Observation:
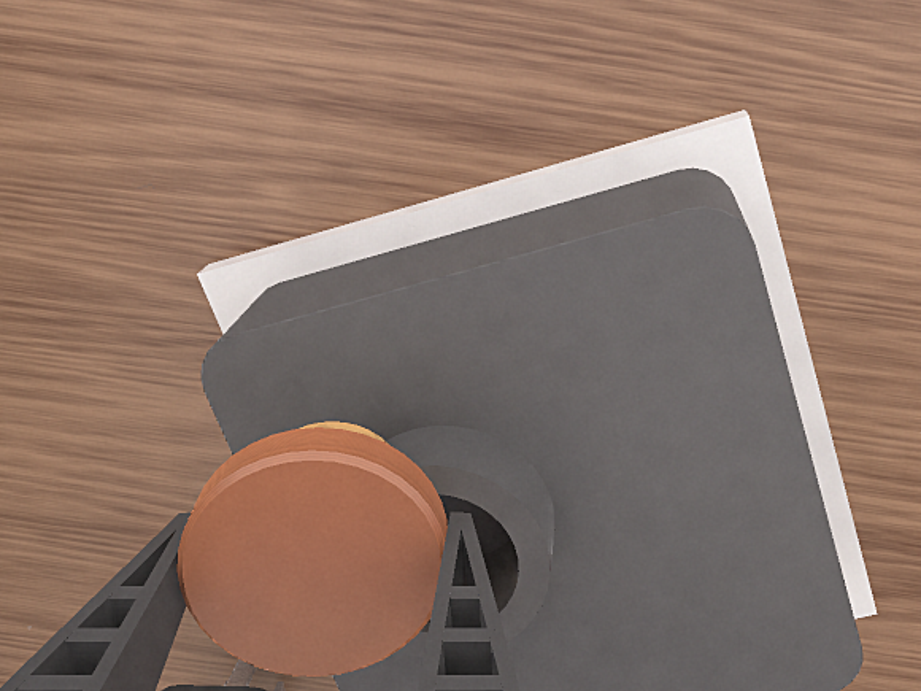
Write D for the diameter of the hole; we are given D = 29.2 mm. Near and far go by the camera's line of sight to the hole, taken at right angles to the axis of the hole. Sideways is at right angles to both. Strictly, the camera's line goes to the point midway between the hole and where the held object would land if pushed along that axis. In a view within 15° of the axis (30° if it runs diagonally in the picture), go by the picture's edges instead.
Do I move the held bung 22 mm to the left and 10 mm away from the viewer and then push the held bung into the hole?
Not yet. That move goes the wrong way. Swing the held bung's back end 8 deg to the left and 3 deg away from the viewer, pivoting on its leading end. Shift the held bung 22 mm to the right and 10 mm away from the viewer. Then slide it straight in.

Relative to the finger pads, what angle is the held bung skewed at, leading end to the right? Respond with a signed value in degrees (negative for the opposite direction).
-6
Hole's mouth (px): (437, 565)
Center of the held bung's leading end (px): (332, 486)
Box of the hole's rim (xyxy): [355, 494, 518, 633]
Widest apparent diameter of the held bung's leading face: 148 px
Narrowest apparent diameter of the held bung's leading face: 126 px
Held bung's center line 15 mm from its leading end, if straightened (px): (306, 539)
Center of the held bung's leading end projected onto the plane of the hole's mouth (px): (335, 480)
